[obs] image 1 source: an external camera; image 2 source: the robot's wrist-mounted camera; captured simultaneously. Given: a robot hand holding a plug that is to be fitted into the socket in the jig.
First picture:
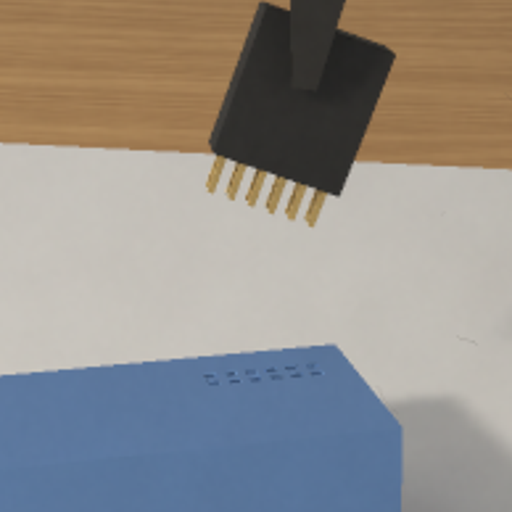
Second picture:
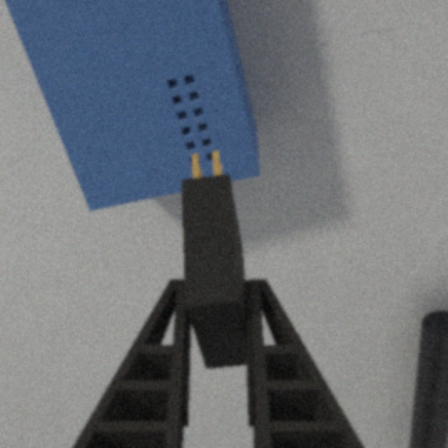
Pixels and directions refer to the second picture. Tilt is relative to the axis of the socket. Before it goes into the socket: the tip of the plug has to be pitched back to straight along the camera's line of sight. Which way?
Away from the lens
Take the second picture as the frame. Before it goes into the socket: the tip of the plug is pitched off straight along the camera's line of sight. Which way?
Toward the lens
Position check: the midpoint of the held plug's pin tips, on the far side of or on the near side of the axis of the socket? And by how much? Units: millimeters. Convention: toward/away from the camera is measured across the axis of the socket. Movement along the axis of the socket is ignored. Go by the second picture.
Near side, 0.7 mm
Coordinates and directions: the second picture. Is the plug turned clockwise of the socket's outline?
Yes.
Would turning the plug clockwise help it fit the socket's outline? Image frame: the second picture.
No.
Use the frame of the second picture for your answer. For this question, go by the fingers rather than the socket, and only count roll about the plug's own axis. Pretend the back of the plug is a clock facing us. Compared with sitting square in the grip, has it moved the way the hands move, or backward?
It has moved backward, 7°.
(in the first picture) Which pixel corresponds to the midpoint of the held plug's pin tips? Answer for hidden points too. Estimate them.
(259, 206)
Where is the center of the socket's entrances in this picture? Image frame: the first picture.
(263, 374)
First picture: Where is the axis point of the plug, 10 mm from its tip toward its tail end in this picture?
(281, 149)
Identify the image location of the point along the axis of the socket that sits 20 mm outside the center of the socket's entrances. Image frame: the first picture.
(262, 259)
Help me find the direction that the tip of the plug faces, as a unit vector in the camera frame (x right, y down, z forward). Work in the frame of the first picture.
[-0.34, 0.89, 0.31]
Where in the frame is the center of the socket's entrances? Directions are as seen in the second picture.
(192, 122)
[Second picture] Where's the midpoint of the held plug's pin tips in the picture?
(212, 187)
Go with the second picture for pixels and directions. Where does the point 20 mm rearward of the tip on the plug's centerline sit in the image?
(217, 281)
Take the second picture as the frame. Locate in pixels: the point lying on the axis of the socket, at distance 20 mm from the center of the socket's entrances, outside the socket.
(188, 168)
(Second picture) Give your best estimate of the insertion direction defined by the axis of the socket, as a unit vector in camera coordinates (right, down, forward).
[0.01, -0.63, 0.78]
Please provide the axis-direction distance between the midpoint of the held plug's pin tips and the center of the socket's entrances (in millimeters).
27.6 mm
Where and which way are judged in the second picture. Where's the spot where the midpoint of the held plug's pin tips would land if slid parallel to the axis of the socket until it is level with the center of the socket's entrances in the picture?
(214, 120)
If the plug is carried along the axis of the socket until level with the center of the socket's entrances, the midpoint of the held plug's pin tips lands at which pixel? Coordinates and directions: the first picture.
(261, 364)
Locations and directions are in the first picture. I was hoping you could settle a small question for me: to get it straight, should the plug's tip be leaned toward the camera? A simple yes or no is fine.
No
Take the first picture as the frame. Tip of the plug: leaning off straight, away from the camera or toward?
Toward
